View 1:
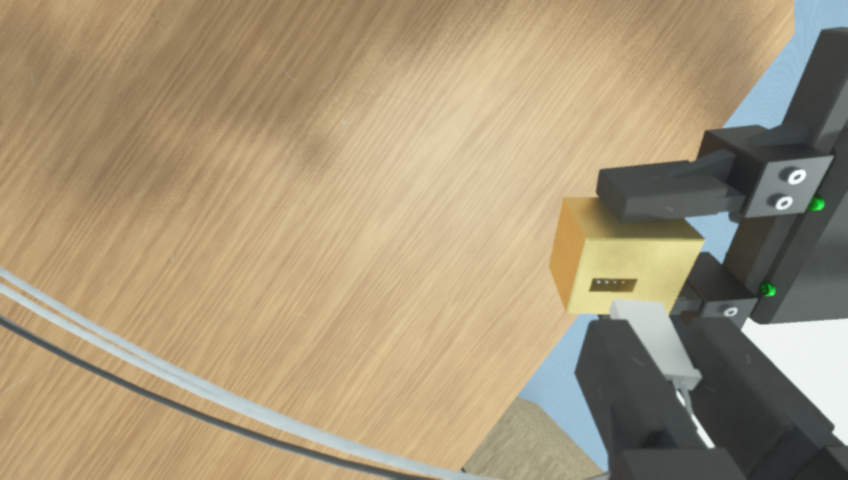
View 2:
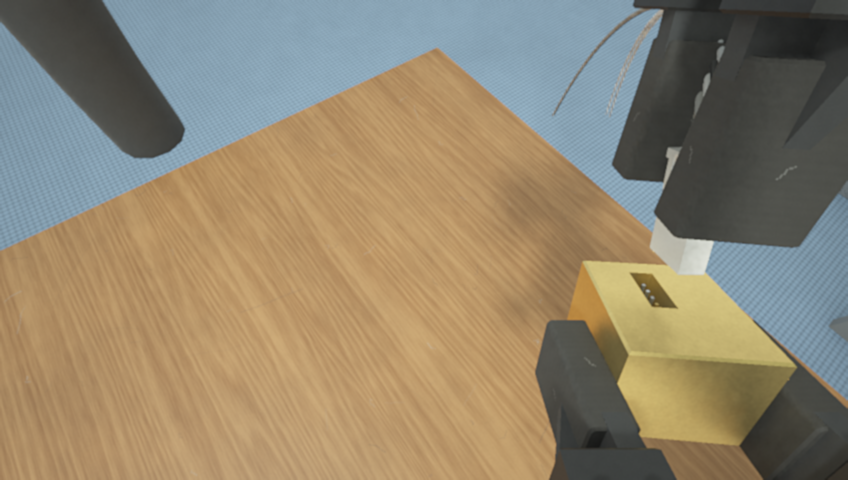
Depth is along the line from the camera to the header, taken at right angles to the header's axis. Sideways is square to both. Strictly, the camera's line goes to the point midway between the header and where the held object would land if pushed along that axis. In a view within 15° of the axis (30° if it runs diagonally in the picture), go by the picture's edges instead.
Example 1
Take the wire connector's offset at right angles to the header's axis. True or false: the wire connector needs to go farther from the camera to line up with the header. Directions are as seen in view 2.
True
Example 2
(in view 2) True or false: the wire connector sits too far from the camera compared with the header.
False
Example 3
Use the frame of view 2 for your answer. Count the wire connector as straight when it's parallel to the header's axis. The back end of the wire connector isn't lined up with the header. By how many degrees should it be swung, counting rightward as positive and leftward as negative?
+6.3°
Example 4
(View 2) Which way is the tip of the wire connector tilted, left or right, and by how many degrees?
Right, 6.3 degrees
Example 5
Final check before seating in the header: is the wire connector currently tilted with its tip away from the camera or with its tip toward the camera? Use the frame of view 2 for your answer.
It is tilted with its tip 2.1° toward the camera.
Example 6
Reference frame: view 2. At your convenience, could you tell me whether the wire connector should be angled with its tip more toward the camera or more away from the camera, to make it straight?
Away
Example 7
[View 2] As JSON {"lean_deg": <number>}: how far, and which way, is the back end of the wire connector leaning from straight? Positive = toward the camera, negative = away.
{"lean_deg": -2.1}
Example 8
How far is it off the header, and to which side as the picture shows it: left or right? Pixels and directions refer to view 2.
2.0 mm to the right
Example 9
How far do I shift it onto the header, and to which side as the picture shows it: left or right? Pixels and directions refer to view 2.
2.0 mm to the left
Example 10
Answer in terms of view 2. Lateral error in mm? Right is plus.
2.0 mm
